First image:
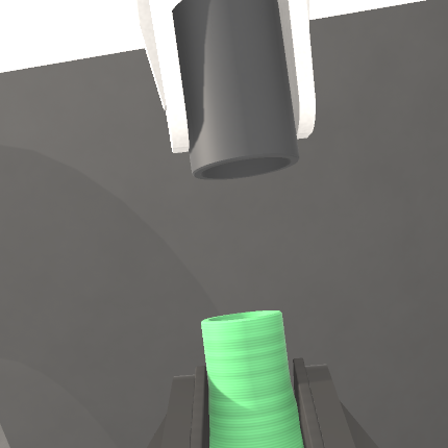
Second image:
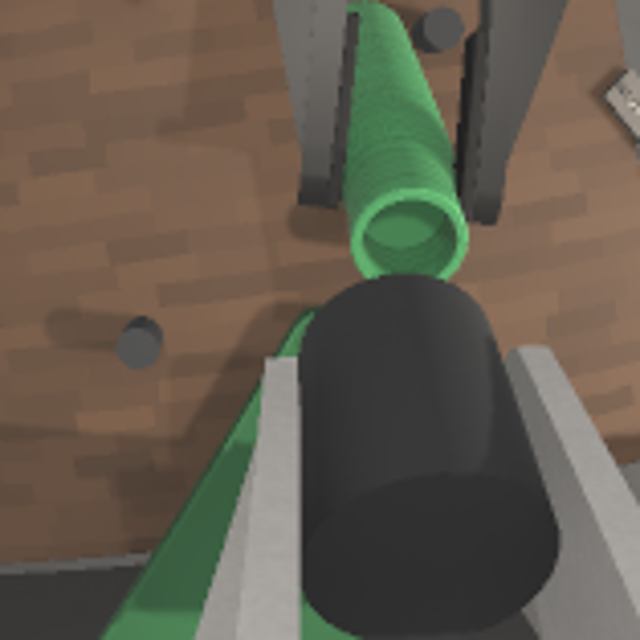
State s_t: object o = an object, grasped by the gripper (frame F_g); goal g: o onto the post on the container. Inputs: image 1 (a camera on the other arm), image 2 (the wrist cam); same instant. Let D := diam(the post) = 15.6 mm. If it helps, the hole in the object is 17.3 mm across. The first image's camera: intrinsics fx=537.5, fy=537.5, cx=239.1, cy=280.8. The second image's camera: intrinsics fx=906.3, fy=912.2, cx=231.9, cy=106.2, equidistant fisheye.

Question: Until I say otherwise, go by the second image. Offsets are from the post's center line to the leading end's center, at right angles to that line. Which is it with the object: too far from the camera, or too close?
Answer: Too close to the camera, 2 mm.
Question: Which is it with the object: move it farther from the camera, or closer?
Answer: Move it farther from the camera, 2 mm.
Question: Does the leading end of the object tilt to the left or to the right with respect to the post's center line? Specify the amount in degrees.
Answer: left, 1°
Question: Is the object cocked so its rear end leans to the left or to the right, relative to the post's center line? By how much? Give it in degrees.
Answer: right, 1°
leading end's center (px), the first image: [246, 168]
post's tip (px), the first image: [241, 315]
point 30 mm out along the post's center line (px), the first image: [222, 159]
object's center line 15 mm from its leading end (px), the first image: [234, 89]
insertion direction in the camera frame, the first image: [0.12, 0.99, 0.02]
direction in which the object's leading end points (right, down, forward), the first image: [0.14, 0.99, 0.02]
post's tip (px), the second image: [409, 243]
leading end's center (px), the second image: [396, 357]
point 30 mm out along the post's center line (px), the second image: [437, 380]
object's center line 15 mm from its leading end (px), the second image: [412, 451]
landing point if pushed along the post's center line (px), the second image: [378, 234]
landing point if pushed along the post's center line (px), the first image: [263, 313]
